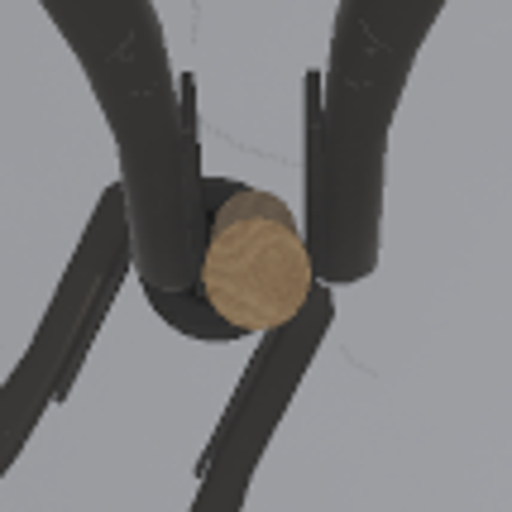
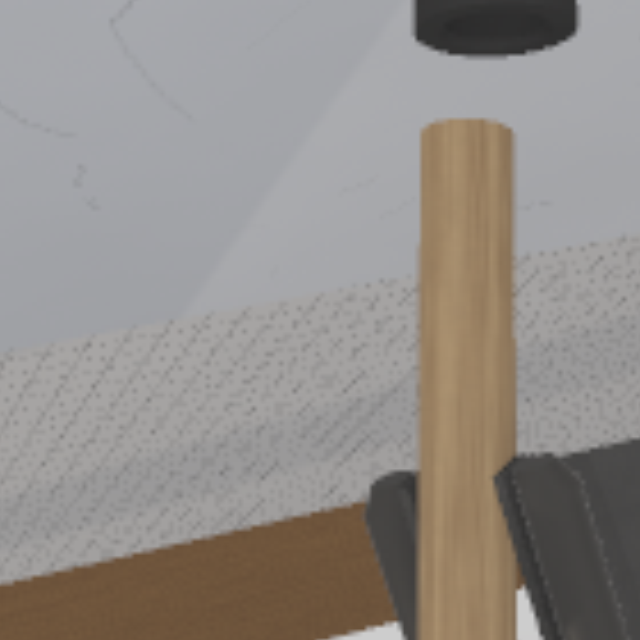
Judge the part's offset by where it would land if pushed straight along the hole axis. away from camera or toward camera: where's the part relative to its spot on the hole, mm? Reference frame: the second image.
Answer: away from camera, 3.1 mm
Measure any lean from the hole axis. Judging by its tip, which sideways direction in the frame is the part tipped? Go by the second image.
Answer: Right
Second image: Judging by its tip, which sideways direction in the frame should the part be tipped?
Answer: Left
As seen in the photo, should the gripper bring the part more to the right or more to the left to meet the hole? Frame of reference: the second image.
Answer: It should bring it more to the right.
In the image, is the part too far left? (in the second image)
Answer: Yes
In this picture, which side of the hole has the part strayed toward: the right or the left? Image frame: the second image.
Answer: It has strayed toward the left.
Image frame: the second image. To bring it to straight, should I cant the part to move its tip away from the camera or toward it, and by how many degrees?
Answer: Tip toward the camera, 4°
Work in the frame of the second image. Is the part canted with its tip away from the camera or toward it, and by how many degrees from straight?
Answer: Tip away from the camera, 4°
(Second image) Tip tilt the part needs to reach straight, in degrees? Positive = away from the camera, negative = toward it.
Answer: -4°
